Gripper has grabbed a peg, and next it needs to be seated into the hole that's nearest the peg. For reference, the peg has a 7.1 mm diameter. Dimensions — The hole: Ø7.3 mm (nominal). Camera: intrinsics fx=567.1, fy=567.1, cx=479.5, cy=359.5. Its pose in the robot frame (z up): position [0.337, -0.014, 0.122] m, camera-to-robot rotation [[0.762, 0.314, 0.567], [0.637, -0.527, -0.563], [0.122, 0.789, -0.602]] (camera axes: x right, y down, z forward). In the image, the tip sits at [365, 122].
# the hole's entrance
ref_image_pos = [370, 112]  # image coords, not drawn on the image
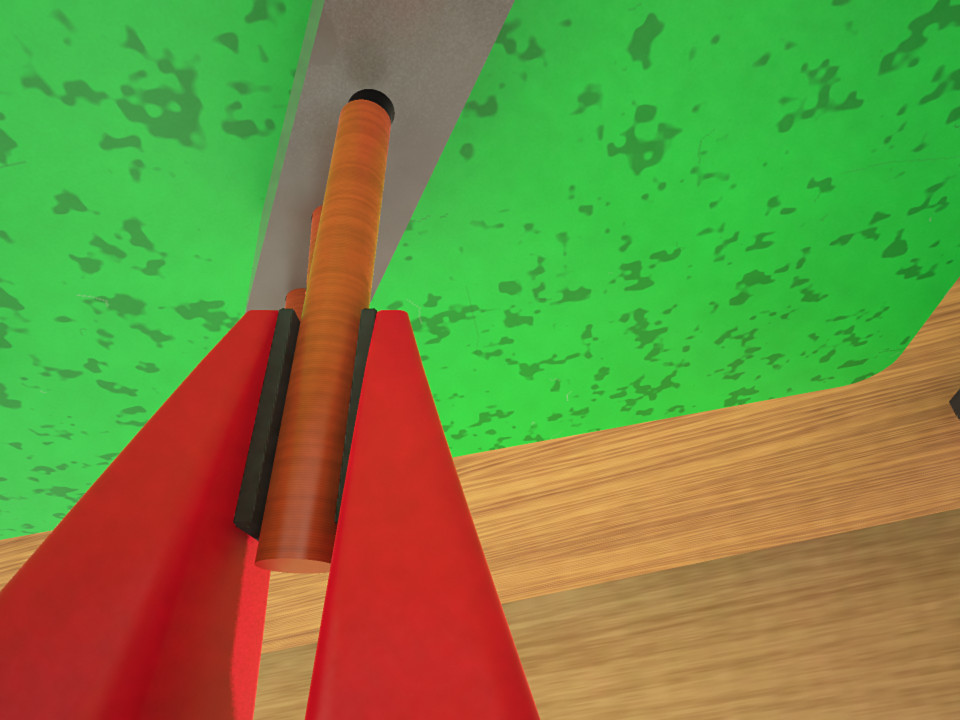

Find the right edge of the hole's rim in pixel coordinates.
[394, 113]
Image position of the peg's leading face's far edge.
[366, 143]
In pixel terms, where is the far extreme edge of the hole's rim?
[371, 133]
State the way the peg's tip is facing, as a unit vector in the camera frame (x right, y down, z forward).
[0.00, -0.87, 0.50]
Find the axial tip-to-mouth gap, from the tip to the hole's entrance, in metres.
0.009
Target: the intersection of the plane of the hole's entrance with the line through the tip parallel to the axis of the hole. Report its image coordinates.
[365, 90]
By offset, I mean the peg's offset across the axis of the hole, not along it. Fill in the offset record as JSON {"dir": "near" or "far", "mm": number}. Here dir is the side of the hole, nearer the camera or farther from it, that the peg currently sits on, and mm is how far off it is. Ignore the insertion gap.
{"dir": "near", "mm": 3}
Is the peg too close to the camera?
Yes.
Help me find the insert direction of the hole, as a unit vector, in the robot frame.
[0.00, 0.00, -1.00]
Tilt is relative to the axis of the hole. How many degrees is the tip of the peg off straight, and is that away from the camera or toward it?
8°, toward the camera
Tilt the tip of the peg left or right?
Left
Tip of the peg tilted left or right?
Right
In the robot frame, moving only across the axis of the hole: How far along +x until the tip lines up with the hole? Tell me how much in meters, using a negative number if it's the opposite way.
0.002
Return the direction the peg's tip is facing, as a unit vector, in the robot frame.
[0.01, 0.17, -0.98]
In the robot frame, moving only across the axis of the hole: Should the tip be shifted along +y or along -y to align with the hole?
-y
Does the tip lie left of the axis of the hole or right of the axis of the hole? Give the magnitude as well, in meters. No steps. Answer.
0.001 m left
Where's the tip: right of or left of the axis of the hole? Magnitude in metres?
0.001 m left
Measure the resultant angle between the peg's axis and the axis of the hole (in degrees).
10
